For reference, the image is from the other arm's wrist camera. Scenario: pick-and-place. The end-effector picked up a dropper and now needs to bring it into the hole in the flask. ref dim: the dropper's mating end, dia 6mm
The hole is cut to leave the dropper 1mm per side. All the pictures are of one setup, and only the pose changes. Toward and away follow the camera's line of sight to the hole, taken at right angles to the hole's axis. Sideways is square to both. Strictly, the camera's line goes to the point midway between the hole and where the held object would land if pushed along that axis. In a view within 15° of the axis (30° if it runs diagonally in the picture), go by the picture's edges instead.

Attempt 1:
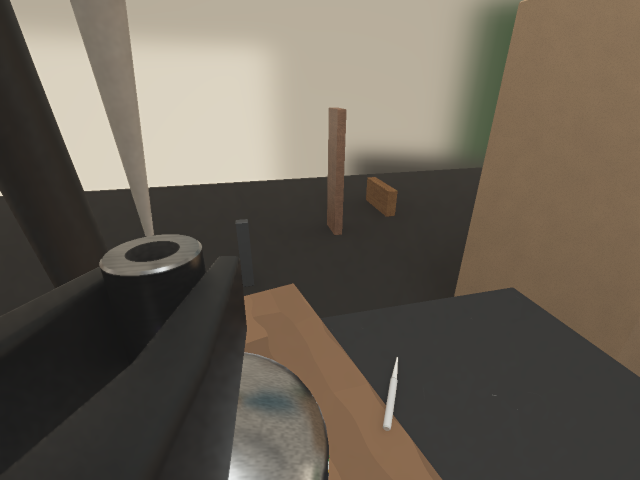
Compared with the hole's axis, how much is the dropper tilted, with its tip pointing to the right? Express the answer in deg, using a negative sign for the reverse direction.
0
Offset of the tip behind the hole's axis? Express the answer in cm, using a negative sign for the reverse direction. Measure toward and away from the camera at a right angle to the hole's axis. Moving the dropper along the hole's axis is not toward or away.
0.0
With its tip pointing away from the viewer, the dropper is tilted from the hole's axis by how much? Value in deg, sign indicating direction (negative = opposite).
0
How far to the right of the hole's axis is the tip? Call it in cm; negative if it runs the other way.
0.0
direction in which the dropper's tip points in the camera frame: [-0.01, 0.92, 0.39]

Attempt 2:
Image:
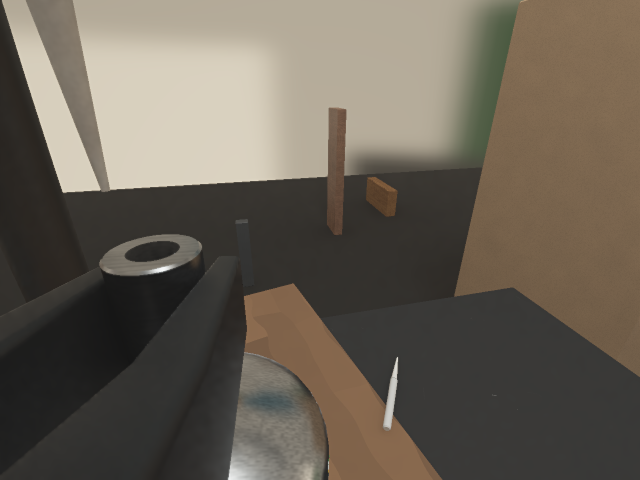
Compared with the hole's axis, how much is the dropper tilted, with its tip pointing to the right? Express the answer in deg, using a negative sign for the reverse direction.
2
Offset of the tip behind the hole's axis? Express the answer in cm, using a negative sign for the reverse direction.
0.6
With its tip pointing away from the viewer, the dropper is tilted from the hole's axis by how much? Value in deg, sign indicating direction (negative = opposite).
-2
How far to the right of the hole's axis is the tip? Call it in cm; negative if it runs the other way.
-0.4
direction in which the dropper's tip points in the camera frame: [0.04, 0.93, 0.38]

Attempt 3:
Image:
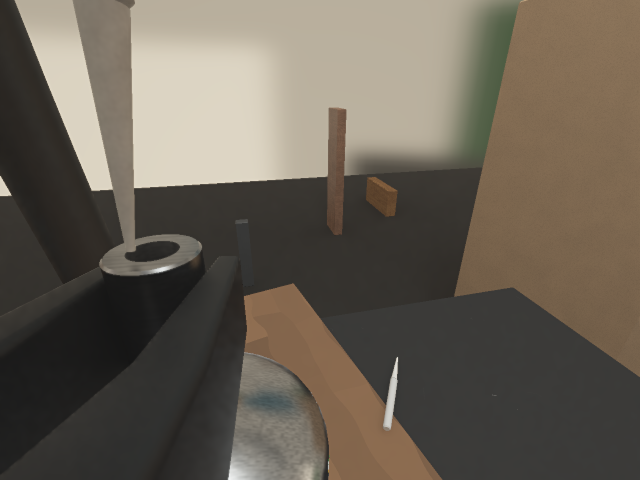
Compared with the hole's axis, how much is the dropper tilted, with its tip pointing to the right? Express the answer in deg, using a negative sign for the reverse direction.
-6
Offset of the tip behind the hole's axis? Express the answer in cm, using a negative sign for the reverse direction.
-0.2
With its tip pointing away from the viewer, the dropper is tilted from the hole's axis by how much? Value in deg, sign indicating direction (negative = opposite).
-6
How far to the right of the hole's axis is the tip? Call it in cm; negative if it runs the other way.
-0.3
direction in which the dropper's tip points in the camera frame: [-0.05, 0.96, 0.26]

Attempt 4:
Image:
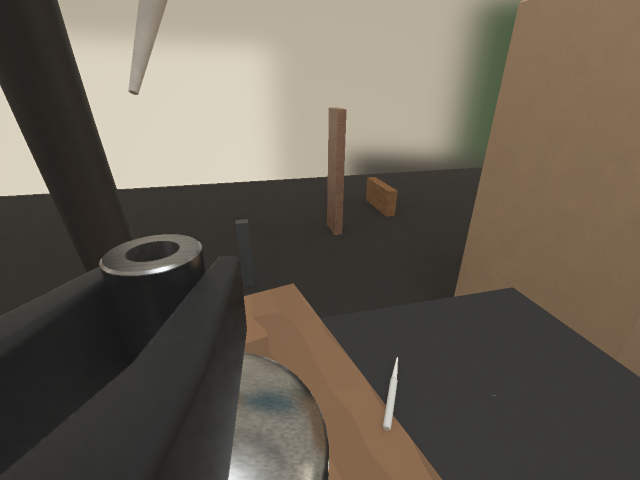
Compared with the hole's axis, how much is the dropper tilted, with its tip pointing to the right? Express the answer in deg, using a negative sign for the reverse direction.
-21
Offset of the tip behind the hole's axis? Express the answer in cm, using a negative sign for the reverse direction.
0.0
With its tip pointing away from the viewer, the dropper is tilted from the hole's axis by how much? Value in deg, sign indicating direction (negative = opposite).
-22
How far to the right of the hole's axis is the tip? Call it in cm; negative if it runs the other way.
0.2
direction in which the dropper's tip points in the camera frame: [-0.15, 0.99, -0.09]

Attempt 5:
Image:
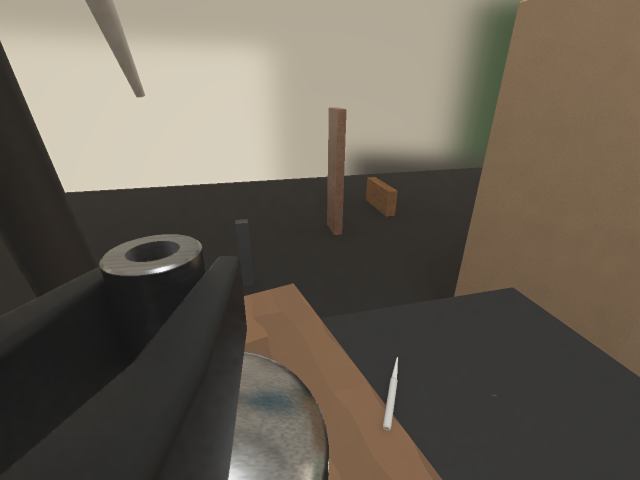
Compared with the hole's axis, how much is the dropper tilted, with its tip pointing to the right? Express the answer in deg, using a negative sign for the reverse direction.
13
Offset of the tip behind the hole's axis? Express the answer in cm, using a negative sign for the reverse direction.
0.1
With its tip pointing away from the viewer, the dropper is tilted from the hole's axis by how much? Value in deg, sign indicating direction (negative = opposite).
16
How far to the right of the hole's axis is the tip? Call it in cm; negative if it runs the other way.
0.3
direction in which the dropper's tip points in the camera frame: [0.06, 0.72, 0.69]

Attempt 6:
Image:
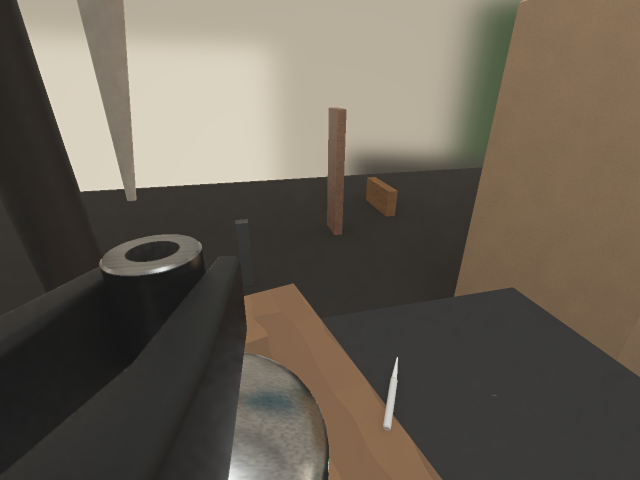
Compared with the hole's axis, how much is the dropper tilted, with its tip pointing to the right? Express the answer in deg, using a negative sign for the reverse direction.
-4
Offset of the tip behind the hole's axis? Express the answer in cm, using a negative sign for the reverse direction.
0.0
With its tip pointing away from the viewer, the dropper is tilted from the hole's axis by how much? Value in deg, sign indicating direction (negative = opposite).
-4
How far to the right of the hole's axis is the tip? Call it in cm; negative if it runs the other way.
-0.1
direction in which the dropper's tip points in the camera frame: [-0.03, 0.95, 0.31]

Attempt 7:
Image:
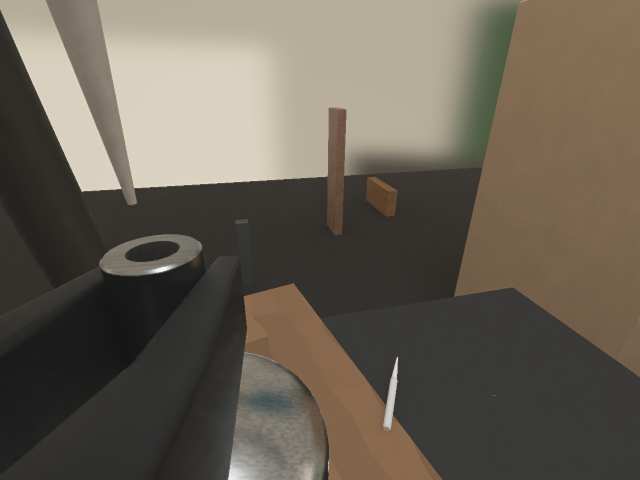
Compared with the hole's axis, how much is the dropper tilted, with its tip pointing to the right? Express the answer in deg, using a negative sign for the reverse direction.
3
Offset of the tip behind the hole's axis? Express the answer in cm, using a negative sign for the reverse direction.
-0.2
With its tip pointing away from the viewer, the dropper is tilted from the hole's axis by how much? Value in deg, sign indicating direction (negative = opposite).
3
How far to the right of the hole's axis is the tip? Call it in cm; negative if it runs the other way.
-0.1
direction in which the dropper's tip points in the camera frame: [0.01, 0.89, 0.46]

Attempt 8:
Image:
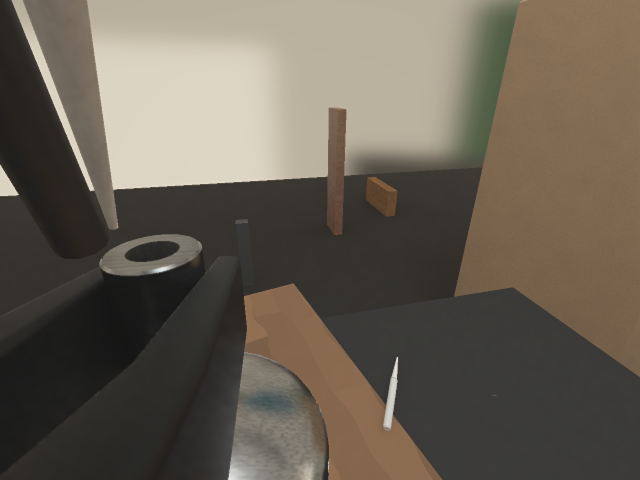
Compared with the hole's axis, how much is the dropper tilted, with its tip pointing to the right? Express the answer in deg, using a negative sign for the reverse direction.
-1
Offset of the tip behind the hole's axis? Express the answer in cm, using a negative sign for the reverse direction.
0.0
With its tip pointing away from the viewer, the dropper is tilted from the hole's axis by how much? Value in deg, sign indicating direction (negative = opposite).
14
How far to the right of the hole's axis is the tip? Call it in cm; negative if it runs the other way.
-0.4
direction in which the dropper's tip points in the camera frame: [-0.15, 0.81, 0.56]
